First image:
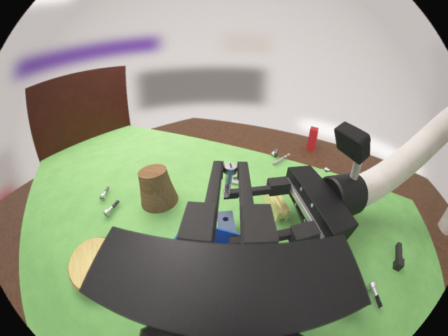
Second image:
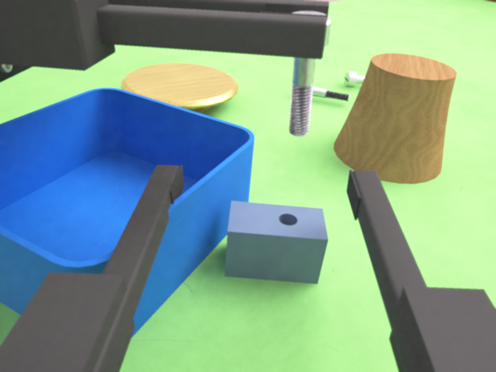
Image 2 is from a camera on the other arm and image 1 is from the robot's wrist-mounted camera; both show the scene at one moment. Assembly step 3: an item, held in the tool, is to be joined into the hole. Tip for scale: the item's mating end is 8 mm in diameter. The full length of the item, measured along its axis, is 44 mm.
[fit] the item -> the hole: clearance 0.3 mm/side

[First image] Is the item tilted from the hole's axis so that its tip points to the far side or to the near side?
far side

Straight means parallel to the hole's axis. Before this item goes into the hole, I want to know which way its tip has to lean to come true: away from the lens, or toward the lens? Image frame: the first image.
Toward the lens

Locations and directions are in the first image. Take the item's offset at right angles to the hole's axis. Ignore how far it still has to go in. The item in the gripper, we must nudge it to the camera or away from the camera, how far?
Away from the camera, 1.5 mm.

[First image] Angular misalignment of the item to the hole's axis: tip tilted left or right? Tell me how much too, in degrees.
6° left

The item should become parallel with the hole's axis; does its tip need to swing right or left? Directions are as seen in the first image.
right
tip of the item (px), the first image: (226, 195)
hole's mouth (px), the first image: (225, 219)
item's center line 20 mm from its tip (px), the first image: (228, 182)
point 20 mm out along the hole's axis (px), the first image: (225, 208)
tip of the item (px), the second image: (298, 131)
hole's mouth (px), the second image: (288, 219)
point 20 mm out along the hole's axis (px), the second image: (294, 182)
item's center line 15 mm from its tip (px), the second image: (301, 97)
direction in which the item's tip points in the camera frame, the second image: [0.01, 0.77, 0.63]
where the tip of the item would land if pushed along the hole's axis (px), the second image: (284, 218)
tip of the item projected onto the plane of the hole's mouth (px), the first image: (225, 219)
